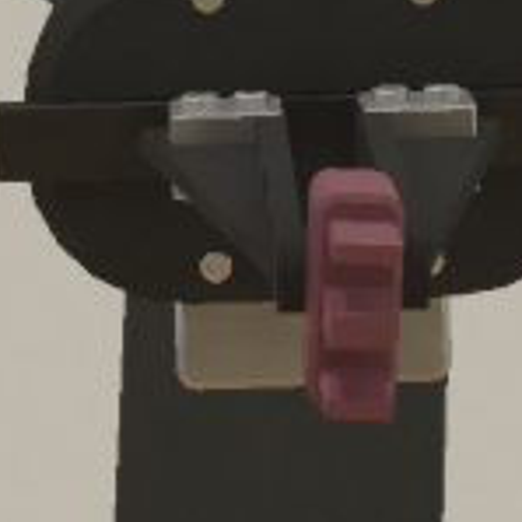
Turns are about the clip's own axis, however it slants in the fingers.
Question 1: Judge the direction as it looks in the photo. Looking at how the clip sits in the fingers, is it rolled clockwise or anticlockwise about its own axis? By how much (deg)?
4° clockwise
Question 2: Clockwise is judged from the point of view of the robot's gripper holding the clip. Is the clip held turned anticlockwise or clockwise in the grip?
Anticlockwise
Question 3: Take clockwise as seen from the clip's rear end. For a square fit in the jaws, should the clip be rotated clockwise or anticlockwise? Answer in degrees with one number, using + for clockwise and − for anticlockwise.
4
